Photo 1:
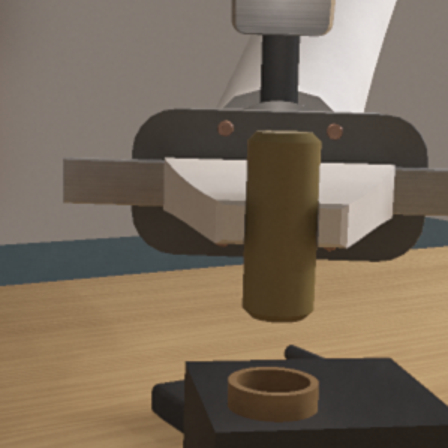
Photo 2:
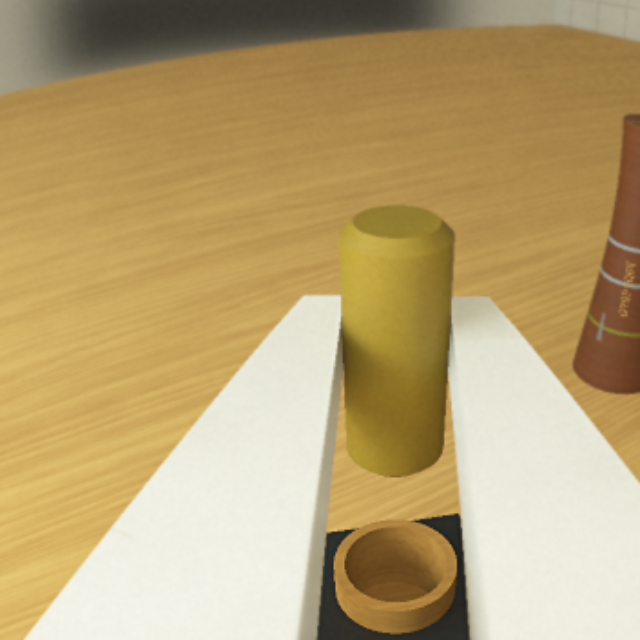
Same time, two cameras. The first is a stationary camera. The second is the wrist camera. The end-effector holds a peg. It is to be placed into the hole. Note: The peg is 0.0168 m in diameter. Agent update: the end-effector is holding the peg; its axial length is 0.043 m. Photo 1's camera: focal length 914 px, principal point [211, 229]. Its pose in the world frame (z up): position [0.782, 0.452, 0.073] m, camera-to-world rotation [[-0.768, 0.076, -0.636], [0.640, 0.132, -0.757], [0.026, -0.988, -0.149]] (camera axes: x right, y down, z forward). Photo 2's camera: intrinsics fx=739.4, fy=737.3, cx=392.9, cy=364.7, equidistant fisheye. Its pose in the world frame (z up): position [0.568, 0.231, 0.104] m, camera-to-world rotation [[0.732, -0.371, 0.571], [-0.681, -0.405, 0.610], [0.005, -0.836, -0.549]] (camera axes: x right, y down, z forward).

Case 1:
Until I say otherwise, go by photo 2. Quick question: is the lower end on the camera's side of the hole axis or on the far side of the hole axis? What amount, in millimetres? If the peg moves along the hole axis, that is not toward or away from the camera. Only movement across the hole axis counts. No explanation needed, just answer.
Far side, 9.1 mm
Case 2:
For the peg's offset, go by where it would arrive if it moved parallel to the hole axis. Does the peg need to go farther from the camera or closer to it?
Closer to the camera, by 9.1 mm.
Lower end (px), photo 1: [277, 316]
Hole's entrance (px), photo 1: [273, 380]
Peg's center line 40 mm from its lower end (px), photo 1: [284, 145]
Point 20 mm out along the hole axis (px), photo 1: [276, 301]
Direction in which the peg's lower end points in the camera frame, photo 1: [-0.03, 0.99, 0.15]
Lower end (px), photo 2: [395, 452]
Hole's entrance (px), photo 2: [395, 562]
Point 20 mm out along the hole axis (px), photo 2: [396, 482]
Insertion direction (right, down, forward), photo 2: [-0.01, 0.84, 0.55]
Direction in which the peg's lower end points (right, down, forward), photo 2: [-0.01, 0.84, 0.55]
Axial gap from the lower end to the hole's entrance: 18.6 mm
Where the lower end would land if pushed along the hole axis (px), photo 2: [394, 527]
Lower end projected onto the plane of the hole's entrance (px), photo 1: [274, 392]
